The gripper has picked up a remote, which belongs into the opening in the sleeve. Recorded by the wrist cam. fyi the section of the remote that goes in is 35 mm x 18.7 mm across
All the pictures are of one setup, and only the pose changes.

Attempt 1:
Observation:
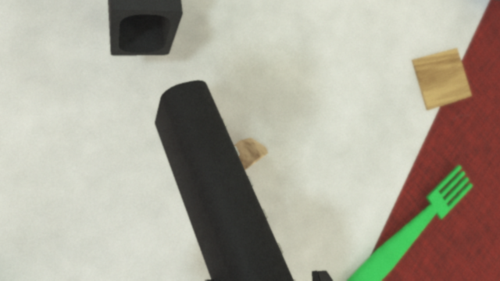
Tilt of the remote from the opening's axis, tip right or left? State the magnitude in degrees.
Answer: left, 13.8°

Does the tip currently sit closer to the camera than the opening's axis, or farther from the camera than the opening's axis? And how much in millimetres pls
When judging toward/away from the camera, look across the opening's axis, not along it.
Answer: farther, 1.8 mm

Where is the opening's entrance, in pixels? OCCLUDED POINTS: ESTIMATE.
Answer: [143, 35]

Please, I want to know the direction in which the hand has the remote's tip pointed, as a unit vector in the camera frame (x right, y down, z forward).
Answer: [-0.41, -0.82, 0.39]

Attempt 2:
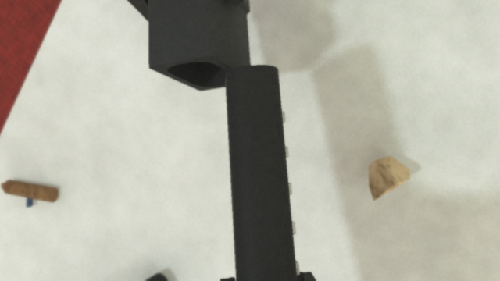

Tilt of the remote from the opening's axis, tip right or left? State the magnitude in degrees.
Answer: 0.0°

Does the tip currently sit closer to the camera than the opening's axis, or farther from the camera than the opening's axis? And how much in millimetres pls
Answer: closer, 9.2 mm

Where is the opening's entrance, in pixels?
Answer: [205, 75]

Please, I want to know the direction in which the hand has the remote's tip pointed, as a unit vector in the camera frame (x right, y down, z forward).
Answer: [-0.07, -0.96, 0.26]

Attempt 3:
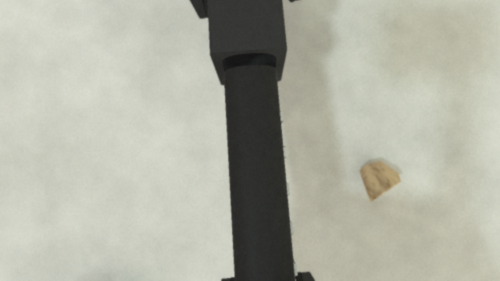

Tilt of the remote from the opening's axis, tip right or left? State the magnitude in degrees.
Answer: 0.0°

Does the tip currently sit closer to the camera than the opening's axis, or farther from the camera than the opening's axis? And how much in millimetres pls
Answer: 0.0 mm

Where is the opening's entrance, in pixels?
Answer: [249, 69]

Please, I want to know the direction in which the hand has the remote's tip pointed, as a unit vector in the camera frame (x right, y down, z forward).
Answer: [-0.07, -0.96, 0.26]

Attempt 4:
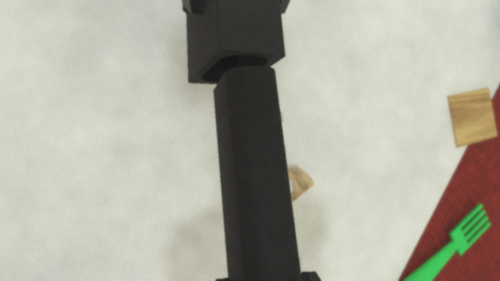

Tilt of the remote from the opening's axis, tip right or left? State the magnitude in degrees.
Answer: left, 1.9°

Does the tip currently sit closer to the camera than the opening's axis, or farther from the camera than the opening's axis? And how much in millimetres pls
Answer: closer, 4.0 mm

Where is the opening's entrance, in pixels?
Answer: [233, 70]

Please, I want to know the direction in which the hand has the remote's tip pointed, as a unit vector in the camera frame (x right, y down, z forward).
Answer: [-0.11, -0.95, 0.29]

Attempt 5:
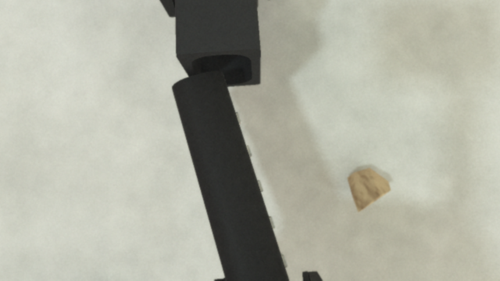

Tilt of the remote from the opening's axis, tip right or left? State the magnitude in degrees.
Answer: left, 13.9°

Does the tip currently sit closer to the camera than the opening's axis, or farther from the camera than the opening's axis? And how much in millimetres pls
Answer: farther, 12.0 mm

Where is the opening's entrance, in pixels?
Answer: [223, 71]

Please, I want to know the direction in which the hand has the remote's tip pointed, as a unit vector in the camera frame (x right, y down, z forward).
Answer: [-0.31, -0.92, 0.25]

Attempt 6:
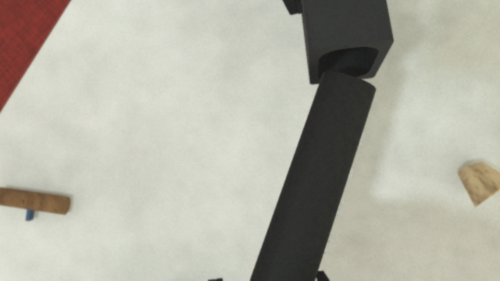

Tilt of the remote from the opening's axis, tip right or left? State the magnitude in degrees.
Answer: right, 25.3°

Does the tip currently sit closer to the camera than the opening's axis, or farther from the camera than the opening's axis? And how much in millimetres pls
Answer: farther, 5.9 mm

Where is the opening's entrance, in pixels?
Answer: [345, 65]

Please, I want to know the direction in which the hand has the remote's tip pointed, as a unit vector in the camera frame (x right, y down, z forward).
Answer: [0.35, -0.92, 0.19]

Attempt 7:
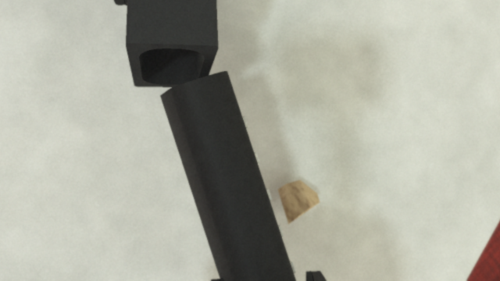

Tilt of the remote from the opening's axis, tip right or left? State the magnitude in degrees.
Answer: left, 17.3°

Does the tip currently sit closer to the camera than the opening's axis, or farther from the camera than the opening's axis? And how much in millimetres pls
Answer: farther, 0.4 mm

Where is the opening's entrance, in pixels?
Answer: [171, 69]

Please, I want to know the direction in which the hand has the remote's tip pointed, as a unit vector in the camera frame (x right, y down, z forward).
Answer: [-0.31, -0.95, 0.01]

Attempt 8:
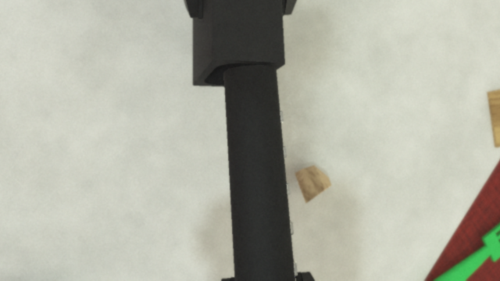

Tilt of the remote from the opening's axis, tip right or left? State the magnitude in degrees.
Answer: left, 2.1°

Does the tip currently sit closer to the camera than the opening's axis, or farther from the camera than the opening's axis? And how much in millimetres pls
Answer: closer, 1.9 mm

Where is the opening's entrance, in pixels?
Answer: [234, 75]

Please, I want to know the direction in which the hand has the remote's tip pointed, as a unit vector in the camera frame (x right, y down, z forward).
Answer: [-0.07, -0.96, 0.26]
